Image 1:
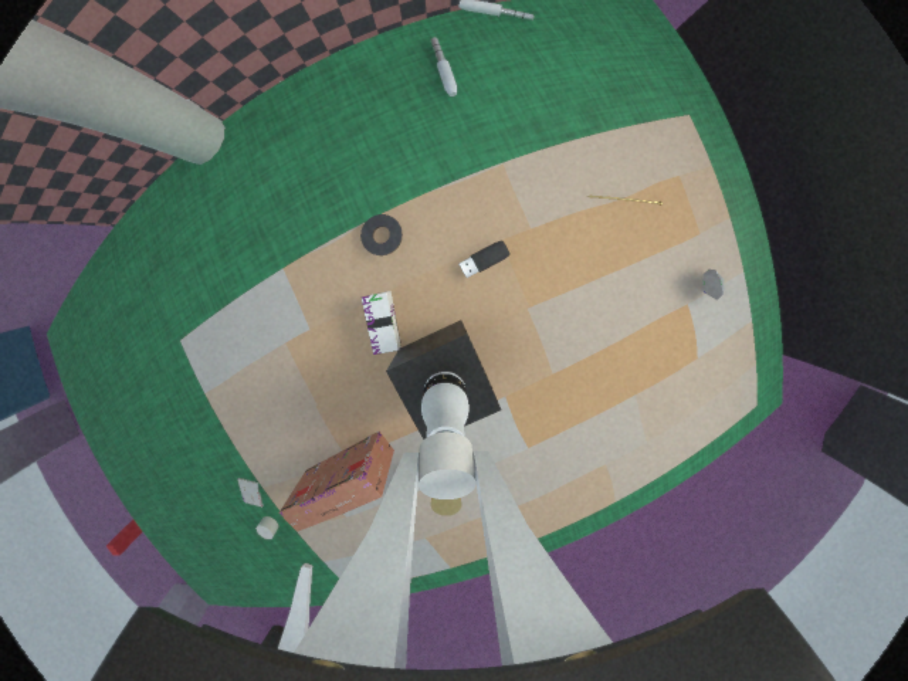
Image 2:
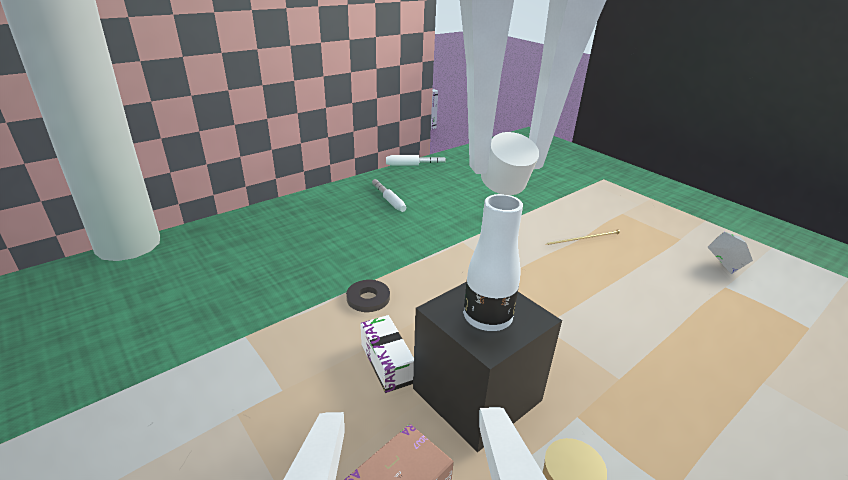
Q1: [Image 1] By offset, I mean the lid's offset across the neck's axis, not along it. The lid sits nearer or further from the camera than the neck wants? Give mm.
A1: Nearer, 3.5 mm.

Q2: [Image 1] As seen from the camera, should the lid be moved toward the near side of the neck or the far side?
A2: far

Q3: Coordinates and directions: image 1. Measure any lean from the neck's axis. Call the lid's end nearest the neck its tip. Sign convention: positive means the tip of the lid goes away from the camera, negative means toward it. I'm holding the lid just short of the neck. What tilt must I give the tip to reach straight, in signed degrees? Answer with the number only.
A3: 21

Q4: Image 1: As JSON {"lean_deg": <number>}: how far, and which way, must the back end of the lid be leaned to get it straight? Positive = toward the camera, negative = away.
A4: {"lean_deg": 21}
